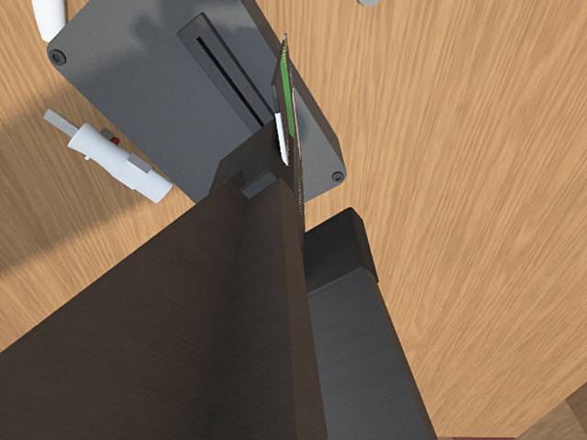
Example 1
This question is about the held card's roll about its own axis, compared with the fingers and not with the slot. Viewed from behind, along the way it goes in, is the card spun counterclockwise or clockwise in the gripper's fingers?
clockwise
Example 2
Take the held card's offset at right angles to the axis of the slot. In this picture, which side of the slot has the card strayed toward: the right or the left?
It has strayed toward the right.
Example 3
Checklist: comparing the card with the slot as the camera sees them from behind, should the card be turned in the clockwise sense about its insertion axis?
No
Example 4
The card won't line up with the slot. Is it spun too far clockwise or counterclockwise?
It's spun 26° too far clockwise.
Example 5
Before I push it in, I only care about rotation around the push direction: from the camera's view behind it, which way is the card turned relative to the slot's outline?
Clockwise
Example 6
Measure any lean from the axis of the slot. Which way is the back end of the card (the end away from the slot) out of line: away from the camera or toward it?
Toward it
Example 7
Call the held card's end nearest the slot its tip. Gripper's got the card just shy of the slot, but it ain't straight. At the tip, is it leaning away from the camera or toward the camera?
Away
